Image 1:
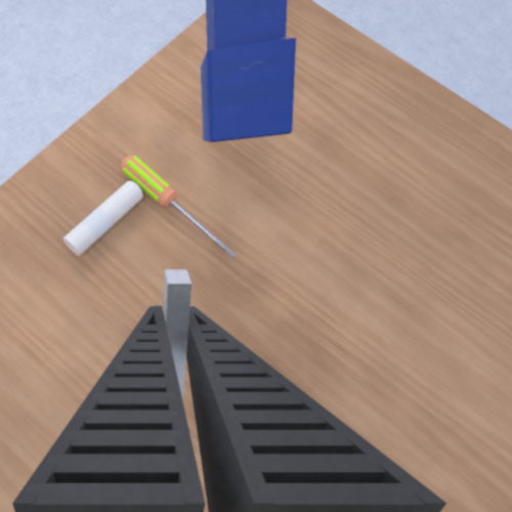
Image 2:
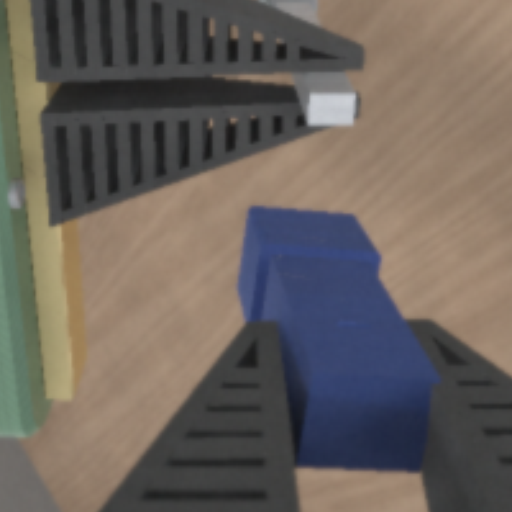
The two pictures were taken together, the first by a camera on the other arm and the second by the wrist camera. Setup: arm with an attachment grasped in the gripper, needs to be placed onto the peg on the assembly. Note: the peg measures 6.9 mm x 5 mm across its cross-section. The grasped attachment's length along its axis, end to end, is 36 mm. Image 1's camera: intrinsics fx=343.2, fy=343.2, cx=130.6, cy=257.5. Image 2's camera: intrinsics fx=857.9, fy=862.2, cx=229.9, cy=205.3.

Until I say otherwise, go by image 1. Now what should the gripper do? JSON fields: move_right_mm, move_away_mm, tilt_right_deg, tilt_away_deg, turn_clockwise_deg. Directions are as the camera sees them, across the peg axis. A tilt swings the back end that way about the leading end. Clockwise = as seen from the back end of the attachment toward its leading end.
{"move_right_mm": -9.7, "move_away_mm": 6.2, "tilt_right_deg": 7, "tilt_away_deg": -2, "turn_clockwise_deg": -7}

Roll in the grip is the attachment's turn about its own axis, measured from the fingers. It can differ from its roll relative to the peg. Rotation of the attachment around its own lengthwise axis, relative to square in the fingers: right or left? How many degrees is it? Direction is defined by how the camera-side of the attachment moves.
left, 8 deg

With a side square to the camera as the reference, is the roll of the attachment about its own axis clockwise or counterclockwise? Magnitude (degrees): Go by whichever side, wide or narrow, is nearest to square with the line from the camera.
counterclockwise, 10 deg

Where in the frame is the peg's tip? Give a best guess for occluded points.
[177, 276]

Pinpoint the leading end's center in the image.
[242, 137]

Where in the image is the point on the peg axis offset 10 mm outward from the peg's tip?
[180, 233]

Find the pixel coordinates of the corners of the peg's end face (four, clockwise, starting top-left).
[164, 270], [186, 270], [191, 283], [167, 283]

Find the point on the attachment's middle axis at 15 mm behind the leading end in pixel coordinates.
[242, 32]

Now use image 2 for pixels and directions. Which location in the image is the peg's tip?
[331, 109]

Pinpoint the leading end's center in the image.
[295, 253]

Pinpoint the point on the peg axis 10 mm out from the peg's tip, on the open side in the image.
[341, 134]

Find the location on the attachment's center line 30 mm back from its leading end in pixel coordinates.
[350, 384]

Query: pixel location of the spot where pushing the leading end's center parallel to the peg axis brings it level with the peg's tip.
[275, 159]

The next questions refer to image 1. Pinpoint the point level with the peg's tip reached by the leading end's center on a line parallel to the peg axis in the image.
[224, 294]

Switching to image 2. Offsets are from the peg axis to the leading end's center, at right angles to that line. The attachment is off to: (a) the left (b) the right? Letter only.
a

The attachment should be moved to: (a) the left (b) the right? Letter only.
b
